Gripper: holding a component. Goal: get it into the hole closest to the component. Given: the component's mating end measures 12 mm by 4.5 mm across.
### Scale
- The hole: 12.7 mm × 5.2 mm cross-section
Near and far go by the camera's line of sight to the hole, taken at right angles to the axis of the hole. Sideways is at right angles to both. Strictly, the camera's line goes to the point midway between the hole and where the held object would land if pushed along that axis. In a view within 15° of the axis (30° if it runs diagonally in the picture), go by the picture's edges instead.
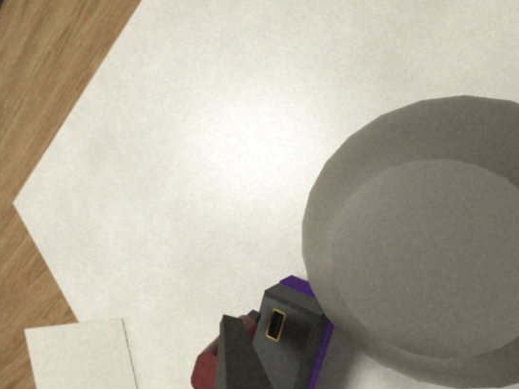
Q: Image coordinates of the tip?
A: (253, 322)
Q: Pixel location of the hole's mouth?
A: (275, 324)
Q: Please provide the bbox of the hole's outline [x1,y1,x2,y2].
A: [267, 309, 284, 339]
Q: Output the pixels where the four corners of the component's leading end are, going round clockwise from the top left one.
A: (252, 308), (261, 313), (254, 336), (244, 332)
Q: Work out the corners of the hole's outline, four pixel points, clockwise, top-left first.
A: (274, 309), (284, 314), (277, 339), (267, 334)
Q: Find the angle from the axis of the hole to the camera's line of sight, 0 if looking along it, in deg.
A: 31°
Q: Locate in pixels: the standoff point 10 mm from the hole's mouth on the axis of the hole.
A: (265, 331)
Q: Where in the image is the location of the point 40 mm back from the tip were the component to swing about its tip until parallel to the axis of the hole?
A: (201, 355)
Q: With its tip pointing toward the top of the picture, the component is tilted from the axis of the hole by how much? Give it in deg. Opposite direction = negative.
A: 7
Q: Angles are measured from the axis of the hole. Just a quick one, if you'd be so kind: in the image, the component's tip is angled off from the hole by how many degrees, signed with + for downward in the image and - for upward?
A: -7°
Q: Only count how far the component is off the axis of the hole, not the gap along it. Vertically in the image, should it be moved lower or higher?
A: Lower
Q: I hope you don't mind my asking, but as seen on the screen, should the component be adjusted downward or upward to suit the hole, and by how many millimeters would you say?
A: Downward, 6 mm
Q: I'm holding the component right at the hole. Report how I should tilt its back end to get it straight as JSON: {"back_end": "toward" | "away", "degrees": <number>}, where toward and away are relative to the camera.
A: {"back_end": "away", "degrees": 6}
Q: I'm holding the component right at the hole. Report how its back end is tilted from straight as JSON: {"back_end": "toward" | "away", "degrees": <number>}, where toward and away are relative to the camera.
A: {"back_end": "toward", "degrees": 6}
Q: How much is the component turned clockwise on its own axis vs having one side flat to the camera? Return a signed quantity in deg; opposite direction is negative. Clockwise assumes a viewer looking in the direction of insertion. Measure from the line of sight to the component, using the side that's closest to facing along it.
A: -22
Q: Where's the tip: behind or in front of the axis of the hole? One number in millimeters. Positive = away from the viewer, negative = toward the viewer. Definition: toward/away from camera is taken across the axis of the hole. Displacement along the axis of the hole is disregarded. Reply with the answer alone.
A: 4
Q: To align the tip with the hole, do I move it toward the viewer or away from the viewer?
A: Toward
